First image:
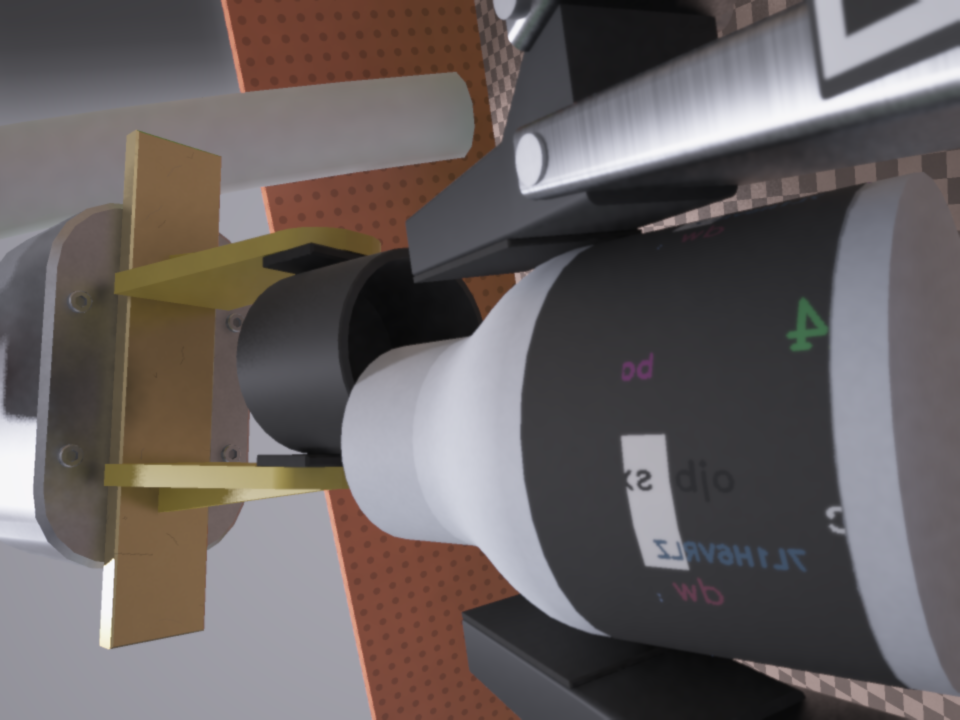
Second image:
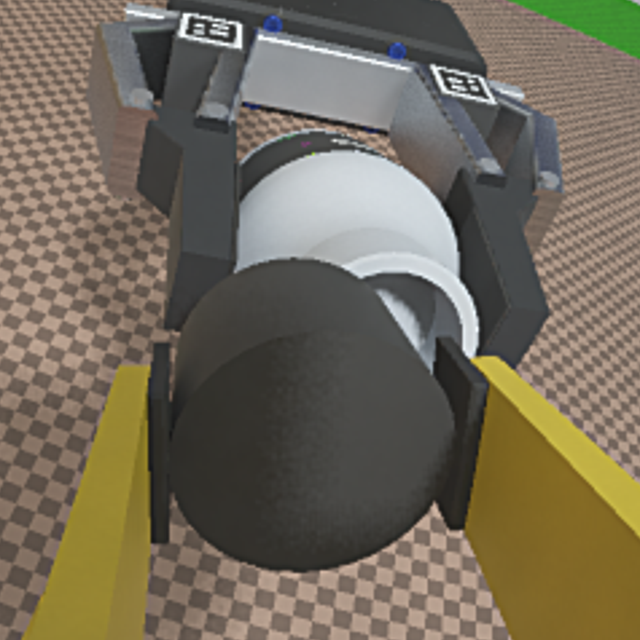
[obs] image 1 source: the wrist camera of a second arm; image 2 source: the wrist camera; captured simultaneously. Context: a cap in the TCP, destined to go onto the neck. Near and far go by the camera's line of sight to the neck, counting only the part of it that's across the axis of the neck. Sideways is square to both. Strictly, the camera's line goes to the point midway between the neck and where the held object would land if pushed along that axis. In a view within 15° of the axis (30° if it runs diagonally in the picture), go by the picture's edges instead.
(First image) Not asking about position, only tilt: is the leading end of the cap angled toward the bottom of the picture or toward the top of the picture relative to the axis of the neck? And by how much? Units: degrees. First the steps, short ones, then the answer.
Leading end at [422, 350]
20 mm back along its center line: [344, 360]
If it were straight, that would be at [344, 361]
The difference has a component of 1.2 px toward the top of the picture
At about 5.57 px/mm, that's 1.2 / 5.57 = 0.2 mm
Its back end leans asin(0.2 / 20) = 1° that way, so its leading end points toward the bottom of the picture
Final answer: Down, 1°
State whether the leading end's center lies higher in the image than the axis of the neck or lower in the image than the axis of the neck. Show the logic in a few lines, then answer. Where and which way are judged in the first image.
Leading end at [422, 350], neck at [414, 441]
Gap along the axis ≈ 0.3 mm
Pushed straight on, it lands at [423, 350]
Its miss has a component of 90.1 px toward the top of the picture
Scale that way ≈ 6.28 px/mm
Offset = 90.1 / 6.28 = 14.3 mm
Final answer: Higher
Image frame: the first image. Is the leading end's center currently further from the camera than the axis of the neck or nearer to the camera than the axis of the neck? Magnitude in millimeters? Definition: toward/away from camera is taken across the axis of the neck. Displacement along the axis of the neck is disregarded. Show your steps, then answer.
The first image: leading end at [422, 350], neck at [414, 441]
The second image: leading end at [288, 364], neck at [386, 348]
Let g be the gap along the axis, d the offset away from the first image's camera, and s the offset downward in the first image
s ≈ -14.4 mm
In the first image it looks -1.5 mm out along the axis: 0.69 g - 0.72 d - 0.06 s = -1.5
In the second image it looks -5.4 mm out along the axis: 0.46 g + 0.69 d + 0.56 s = -5.4
Solving: g = 0.4 mm, d = 3.6 mm
Final answer: Further, 3.6 mm
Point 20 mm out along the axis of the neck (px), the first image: [335, 443]
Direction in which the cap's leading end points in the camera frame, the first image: [0.75, -0.08, -0.66]
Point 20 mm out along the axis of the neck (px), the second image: [422, 409]
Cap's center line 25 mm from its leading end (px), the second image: [311, 451]
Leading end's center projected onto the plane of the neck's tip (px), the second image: [288, 364]
